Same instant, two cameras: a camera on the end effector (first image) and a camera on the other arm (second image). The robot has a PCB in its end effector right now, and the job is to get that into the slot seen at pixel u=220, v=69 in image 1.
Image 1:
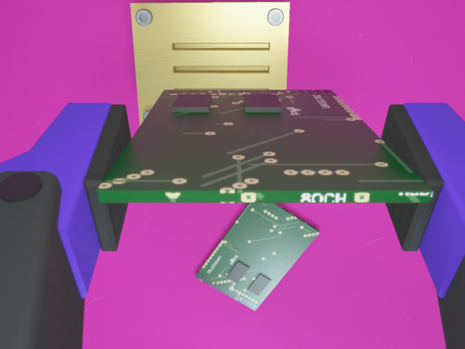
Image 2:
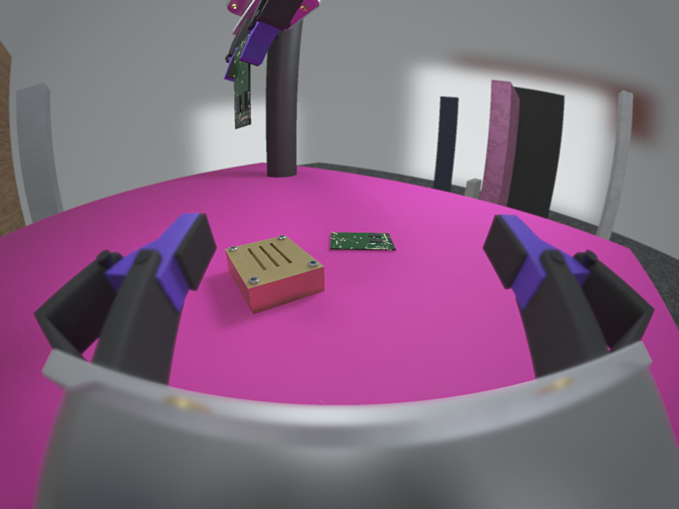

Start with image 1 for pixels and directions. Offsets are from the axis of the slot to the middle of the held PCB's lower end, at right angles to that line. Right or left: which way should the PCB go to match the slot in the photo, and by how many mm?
Left, 12 mm

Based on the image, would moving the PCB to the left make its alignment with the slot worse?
No

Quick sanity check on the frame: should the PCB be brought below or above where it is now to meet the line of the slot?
Below

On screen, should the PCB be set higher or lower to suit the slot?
lower

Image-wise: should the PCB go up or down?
Down

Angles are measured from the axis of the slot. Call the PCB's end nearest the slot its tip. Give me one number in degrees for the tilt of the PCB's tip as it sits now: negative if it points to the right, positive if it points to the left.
+2°

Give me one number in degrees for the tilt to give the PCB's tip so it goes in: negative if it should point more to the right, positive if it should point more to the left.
-2°
